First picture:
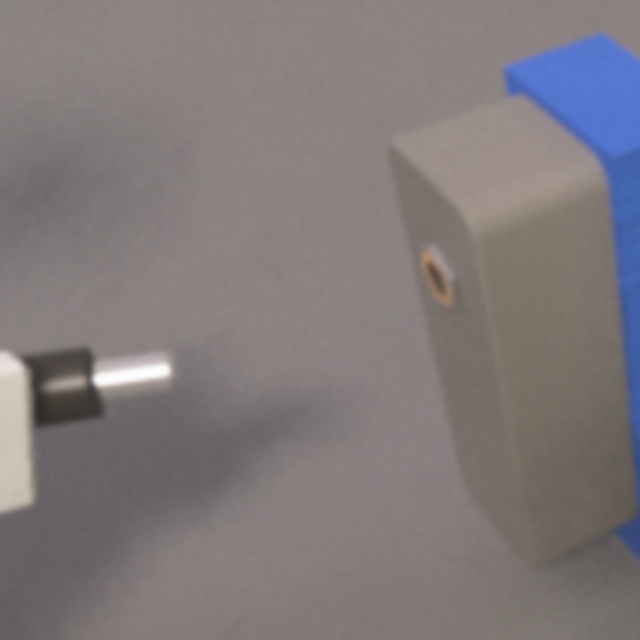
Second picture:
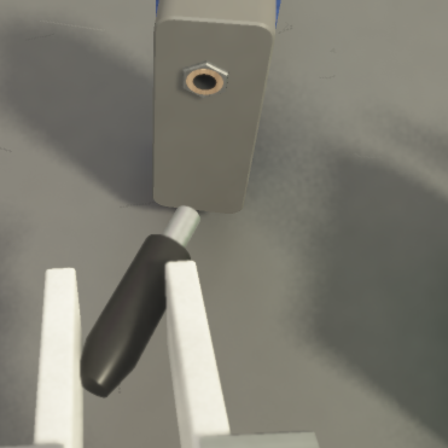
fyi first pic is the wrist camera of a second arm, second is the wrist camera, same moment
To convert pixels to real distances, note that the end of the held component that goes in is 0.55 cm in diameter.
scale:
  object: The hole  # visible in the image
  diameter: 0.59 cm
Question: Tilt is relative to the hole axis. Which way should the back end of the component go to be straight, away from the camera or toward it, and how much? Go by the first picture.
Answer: Toward the camera, 13.0 degrees.
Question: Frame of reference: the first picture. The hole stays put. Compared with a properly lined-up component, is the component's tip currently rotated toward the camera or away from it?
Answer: The tip is rotated 13.0° toward the camera.
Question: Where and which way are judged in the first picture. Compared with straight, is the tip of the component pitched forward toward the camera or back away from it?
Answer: The tip is pitched forward toward the camera.
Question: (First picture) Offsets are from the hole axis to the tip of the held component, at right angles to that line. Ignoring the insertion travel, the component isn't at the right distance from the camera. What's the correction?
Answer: Move it farther from the camera.
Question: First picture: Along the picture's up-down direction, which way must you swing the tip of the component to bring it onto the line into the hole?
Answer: Upward
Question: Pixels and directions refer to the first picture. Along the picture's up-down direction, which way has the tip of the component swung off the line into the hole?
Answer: Downward
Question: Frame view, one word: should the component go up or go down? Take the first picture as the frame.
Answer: down
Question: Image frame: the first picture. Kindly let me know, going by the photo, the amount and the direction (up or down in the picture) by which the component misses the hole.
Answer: Up, 1.9 mm
